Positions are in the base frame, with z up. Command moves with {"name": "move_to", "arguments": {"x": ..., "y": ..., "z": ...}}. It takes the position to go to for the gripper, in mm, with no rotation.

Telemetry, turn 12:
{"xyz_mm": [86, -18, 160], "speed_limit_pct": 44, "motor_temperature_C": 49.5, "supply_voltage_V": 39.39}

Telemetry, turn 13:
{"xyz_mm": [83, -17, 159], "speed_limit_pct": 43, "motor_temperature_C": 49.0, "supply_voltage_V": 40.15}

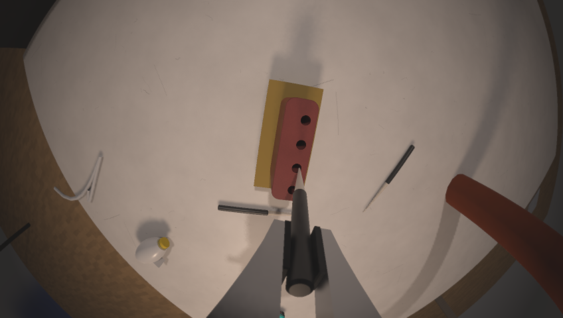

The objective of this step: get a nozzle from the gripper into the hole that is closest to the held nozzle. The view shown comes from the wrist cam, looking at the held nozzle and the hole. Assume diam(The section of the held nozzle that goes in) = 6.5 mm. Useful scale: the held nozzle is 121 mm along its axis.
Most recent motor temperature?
49.0 C
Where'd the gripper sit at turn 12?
[86, -18, 160]
